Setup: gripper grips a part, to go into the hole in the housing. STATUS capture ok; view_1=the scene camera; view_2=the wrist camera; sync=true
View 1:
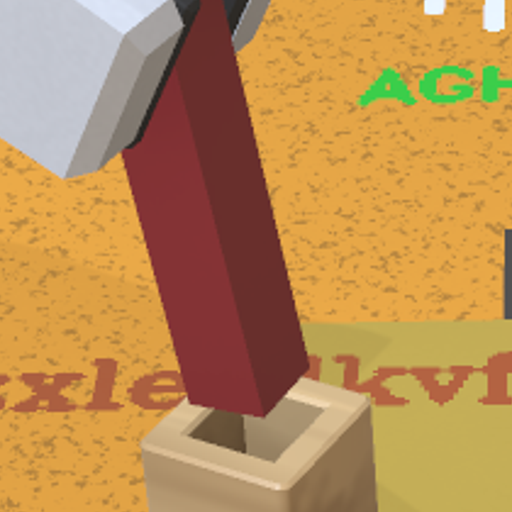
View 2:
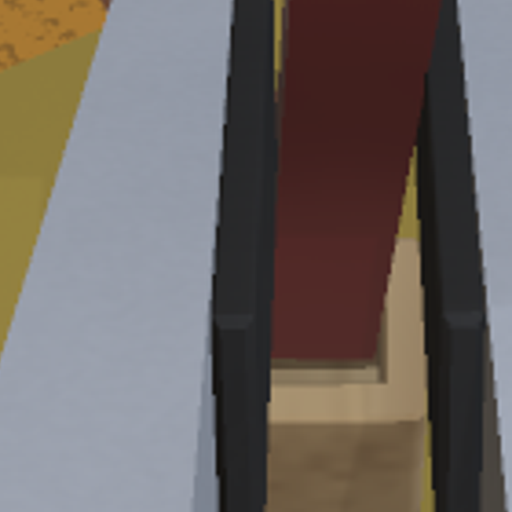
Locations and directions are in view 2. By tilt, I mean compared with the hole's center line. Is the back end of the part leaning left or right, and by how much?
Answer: Right, 3°
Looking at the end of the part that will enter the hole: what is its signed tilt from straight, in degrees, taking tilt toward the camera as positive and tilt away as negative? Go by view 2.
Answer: -7°
